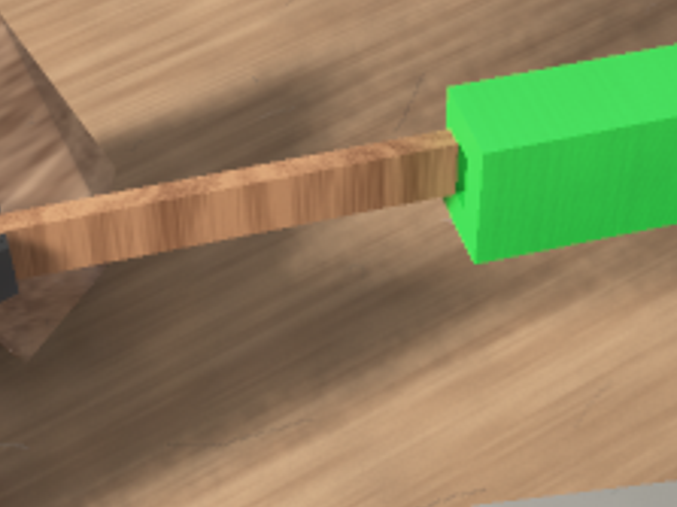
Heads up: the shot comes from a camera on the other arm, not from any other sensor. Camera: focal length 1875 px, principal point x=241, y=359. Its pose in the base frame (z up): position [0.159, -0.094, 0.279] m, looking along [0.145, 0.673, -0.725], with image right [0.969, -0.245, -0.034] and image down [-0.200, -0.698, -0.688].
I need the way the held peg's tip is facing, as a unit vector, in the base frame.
[1.00, 0.00, 0.00]
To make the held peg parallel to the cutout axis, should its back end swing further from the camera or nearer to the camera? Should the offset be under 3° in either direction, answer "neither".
neither
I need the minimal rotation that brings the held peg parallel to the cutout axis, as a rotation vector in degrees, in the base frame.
[0, 0, 0]
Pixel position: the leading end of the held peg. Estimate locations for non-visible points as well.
x=452, y=161
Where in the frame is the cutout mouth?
x=461, y=176
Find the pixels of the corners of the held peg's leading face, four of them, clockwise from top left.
x=449, y=128, x=458, y=144, x=455, y=194, x=447, y=179
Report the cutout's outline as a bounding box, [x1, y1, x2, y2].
[455, 142, 467, 210]
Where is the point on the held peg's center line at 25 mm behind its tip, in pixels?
x=307, y=190
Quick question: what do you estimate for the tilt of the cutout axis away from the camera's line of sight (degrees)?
74
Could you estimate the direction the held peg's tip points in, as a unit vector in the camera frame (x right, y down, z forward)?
[0.97, -0.20, 0.14]
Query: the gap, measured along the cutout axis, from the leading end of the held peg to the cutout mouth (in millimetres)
0.1
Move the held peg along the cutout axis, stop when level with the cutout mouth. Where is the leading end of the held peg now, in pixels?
x=453, y=161
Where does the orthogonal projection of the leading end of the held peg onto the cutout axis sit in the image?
x=460, y=176
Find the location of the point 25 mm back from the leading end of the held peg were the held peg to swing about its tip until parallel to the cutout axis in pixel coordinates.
x=307, y=190
